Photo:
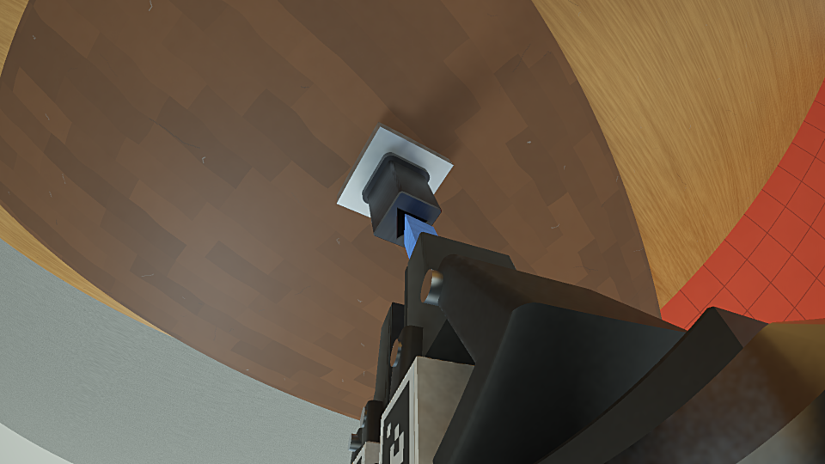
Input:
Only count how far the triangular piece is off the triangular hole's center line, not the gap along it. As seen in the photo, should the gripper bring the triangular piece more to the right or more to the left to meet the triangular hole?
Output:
It should bring it more to the left.
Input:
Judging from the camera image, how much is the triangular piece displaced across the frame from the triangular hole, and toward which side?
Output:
1 mm toward the right
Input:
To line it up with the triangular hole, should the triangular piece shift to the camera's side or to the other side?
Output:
the camera's side
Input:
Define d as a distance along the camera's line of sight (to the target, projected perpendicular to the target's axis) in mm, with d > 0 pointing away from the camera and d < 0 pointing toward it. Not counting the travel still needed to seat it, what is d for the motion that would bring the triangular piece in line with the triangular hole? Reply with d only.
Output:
-1
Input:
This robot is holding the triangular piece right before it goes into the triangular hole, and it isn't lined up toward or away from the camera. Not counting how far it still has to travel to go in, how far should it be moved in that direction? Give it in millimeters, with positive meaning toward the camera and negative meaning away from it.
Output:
+1 mm
